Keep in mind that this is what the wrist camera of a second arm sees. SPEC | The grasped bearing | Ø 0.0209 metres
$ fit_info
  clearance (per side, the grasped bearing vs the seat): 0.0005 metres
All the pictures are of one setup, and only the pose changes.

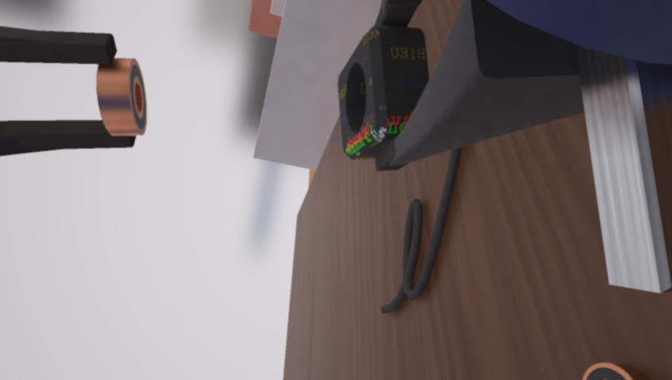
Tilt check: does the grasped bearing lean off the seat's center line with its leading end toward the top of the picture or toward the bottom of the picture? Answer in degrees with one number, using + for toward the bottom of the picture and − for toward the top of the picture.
0

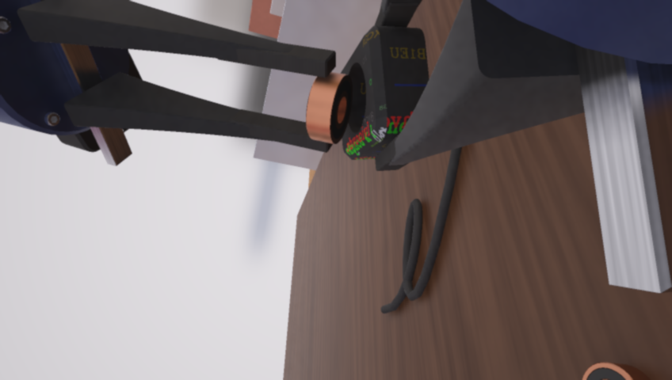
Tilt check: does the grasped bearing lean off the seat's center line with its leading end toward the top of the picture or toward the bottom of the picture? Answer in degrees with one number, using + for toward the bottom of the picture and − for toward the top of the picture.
10

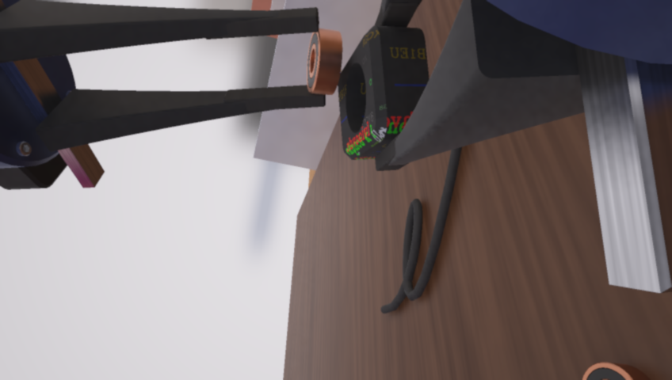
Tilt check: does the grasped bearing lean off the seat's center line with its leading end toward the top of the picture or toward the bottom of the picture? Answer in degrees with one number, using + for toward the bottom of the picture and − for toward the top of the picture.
5

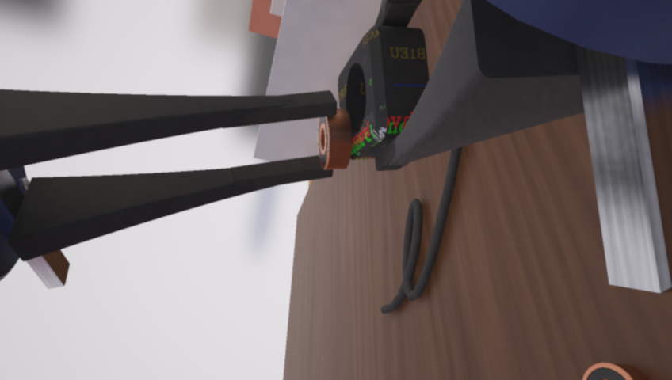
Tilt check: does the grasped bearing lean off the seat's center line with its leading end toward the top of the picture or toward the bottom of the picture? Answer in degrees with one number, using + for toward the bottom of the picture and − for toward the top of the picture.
1

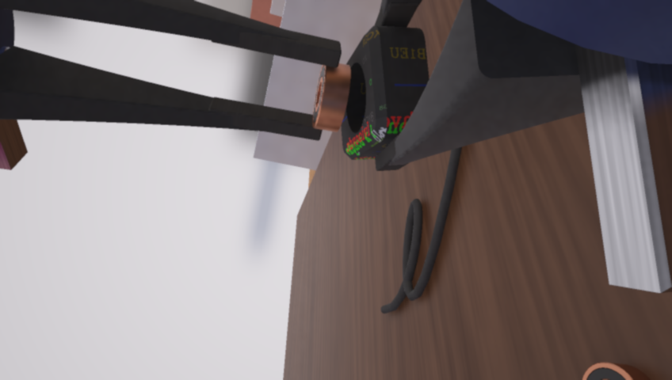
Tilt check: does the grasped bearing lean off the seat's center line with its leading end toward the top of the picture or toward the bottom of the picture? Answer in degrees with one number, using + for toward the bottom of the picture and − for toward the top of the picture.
10

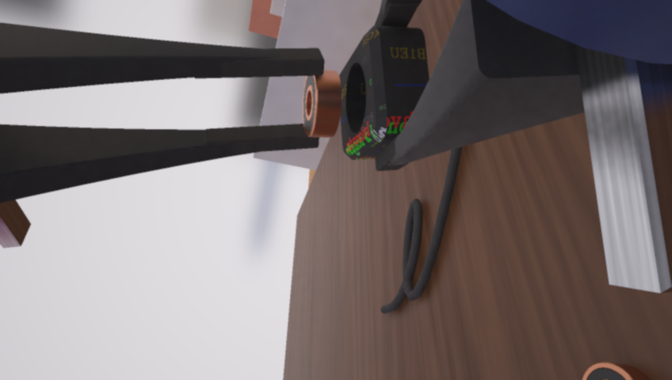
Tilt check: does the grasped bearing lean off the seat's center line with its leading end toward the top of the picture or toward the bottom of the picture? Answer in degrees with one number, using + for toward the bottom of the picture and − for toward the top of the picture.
3

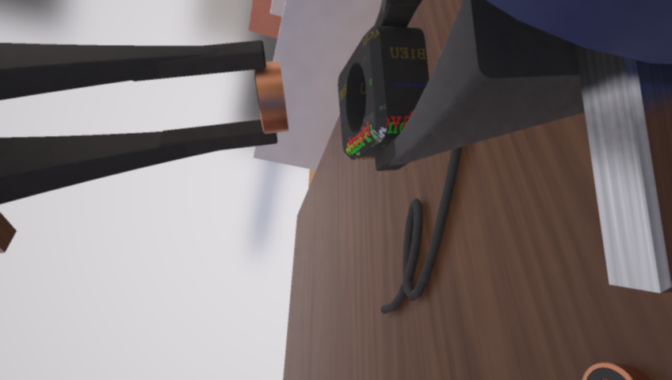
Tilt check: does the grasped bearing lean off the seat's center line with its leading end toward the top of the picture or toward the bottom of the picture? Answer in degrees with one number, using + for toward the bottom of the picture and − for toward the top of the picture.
-6

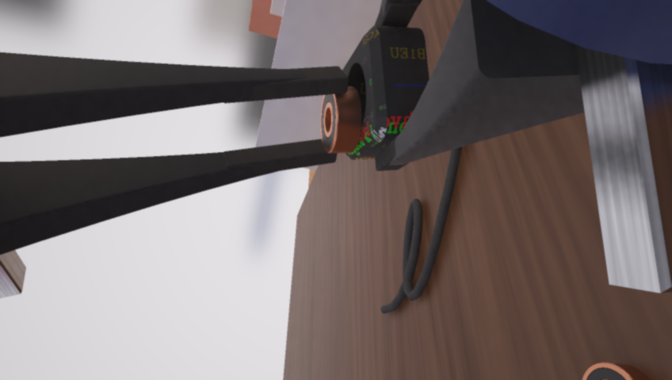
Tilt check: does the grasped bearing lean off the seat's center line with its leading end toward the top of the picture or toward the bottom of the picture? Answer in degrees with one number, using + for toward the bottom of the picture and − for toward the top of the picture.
2
